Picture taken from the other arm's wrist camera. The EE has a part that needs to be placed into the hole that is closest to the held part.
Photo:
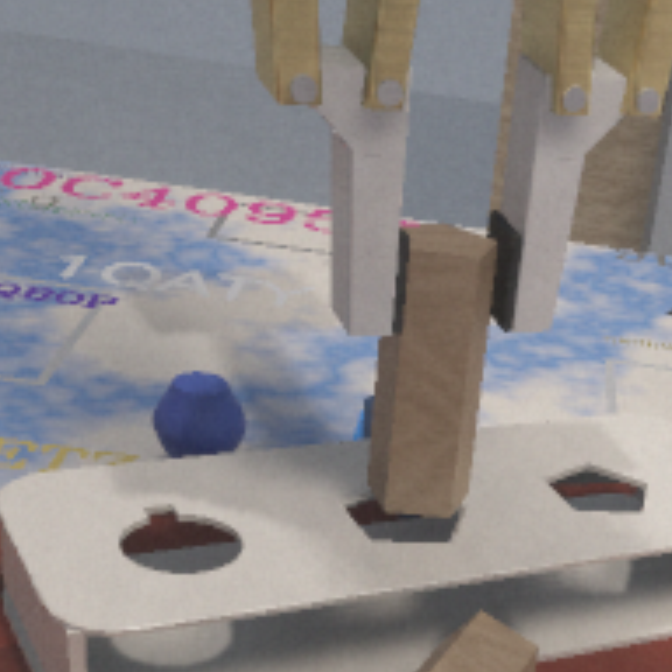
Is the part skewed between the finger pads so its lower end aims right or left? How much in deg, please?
left, 2°
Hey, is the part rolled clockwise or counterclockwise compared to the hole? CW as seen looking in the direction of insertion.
clockwise
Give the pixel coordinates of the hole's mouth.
(405, 514)
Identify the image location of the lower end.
(417, 495)
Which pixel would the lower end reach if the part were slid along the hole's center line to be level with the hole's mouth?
(416, 506)
